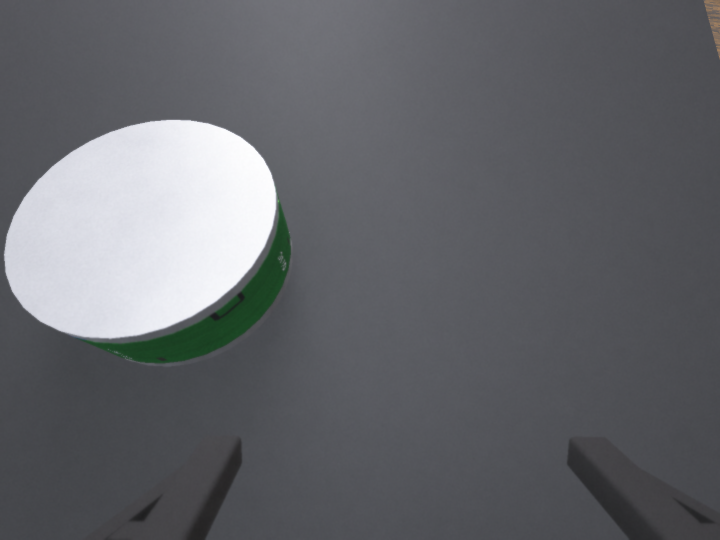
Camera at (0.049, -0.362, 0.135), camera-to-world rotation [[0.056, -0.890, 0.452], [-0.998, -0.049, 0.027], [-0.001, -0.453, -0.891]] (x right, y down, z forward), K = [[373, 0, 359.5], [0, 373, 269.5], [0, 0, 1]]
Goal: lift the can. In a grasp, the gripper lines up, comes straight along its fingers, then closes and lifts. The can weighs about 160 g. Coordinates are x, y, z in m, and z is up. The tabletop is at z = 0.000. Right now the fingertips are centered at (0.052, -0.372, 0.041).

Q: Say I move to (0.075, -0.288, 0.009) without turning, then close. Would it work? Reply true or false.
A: false

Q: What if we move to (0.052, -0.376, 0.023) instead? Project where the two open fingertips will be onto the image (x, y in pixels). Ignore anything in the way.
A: (276, 452) and (550, 453)

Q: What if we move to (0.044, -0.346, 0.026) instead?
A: (149, 480) and (440, 481)
